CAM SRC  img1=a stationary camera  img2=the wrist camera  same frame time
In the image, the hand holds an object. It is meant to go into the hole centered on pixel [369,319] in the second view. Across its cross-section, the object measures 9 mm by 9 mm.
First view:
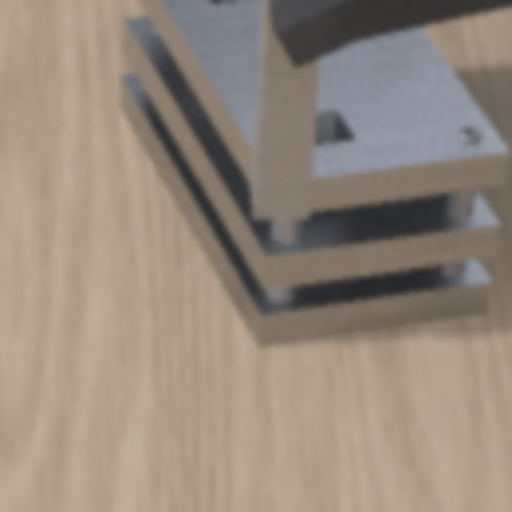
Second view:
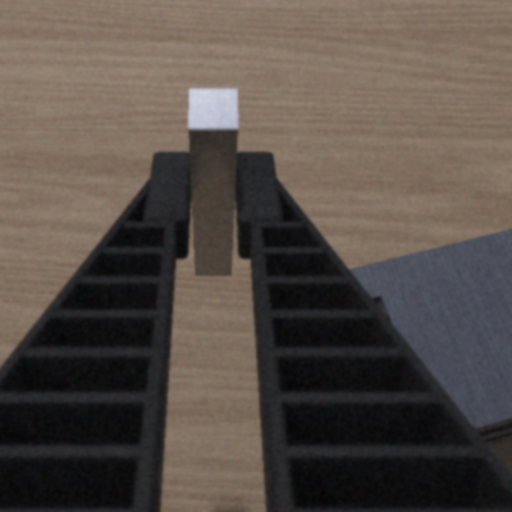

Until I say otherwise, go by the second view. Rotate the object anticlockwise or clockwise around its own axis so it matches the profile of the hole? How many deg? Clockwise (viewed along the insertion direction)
Anticlockwise, 14°
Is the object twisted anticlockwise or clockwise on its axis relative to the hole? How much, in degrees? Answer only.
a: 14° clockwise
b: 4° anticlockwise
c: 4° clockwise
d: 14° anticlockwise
a
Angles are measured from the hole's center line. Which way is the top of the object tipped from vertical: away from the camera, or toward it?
away
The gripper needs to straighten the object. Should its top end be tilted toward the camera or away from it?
toward
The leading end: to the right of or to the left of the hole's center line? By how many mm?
Left, 40.7 mm
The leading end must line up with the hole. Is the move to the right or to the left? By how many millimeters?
Right, 40.7 mm
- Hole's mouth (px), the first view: (320, 128)
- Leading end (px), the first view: (279, 203)
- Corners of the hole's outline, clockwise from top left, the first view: (283, 116), (336, 109), (357, 140), (302, 147)
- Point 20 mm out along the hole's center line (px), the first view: (329, 31)
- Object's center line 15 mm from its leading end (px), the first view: (284, 127)
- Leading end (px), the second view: (213, 258)
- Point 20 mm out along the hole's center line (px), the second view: (384, 288)
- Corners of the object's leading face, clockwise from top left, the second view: (195, 242), (231, 242), (231, 275), (194, 275)
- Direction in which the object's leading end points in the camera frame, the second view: [0.00, 0.61, 0.80]
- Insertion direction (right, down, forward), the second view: [0.00, 0.58, 0.81]
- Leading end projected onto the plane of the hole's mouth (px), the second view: (213, 275)
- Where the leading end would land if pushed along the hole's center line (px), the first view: (274, 255)
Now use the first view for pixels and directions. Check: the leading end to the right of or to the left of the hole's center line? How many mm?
Left, 5.6 mm
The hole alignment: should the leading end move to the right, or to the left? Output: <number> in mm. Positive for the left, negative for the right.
-5.6
